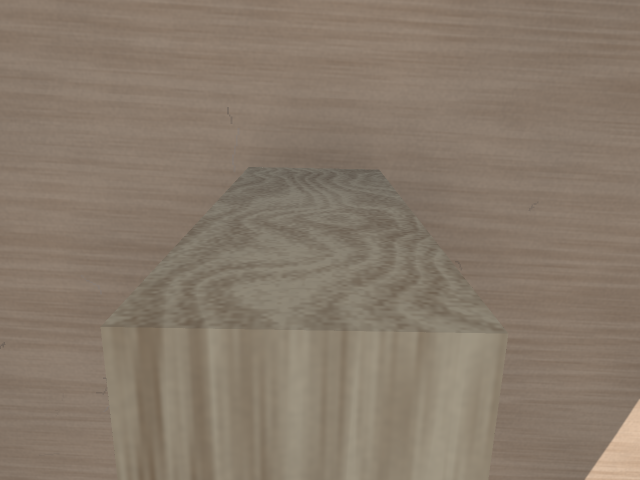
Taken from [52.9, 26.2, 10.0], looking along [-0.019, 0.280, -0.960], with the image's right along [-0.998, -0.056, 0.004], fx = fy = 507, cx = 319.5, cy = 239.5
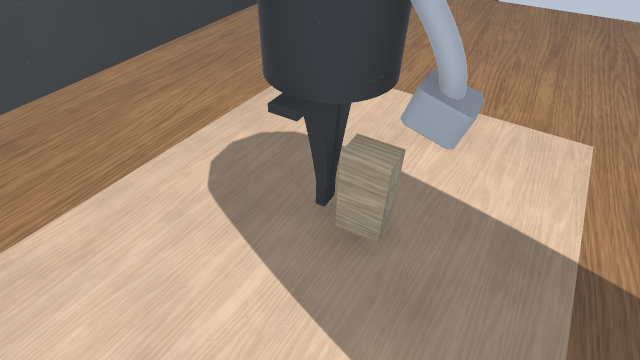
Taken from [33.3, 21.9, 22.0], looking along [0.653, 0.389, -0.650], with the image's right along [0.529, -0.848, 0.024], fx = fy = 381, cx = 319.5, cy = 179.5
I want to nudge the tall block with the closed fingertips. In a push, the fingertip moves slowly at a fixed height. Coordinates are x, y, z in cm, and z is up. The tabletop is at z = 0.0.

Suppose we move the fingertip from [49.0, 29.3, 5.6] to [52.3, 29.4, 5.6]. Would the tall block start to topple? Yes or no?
Yes
